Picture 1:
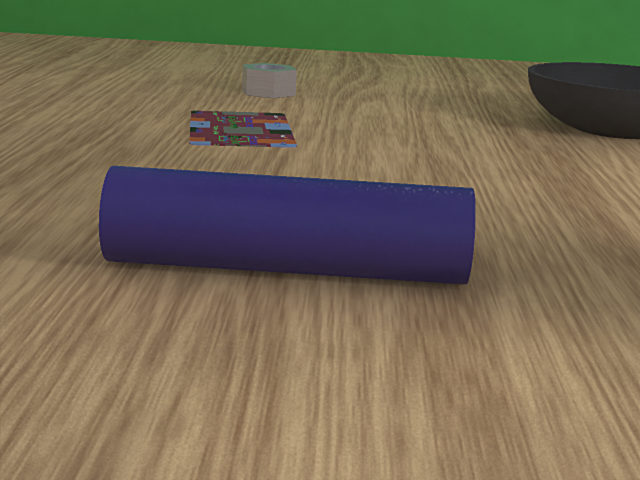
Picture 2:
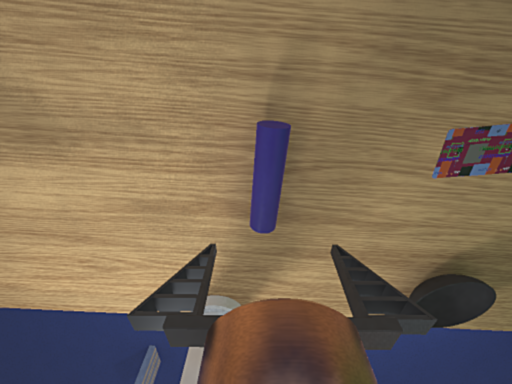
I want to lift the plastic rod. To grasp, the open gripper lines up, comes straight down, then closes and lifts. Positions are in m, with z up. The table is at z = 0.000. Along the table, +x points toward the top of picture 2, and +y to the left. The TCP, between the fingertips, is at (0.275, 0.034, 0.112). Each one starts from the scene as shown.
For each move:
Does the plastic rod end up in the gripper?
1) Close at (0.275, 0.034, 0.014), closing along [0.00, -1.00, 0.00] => Yes
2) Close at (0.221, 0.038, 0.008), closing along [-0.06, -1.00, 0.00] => Yes
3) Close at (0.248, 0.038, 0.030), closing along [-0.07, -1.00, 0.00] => No
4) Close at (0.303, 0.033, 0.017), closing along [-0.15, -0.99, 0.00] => Yes
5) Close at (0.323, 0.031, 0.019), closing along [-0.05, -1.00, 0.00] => Yes
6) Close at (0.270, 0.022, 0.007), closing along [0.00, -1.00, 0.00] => Yes
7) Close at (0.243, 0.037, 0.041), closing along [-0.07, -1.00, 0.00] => No
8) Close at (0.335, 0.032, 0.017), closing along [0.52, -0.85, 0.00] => No
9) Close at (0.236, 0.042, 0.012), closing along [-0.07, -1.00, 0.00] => Yes
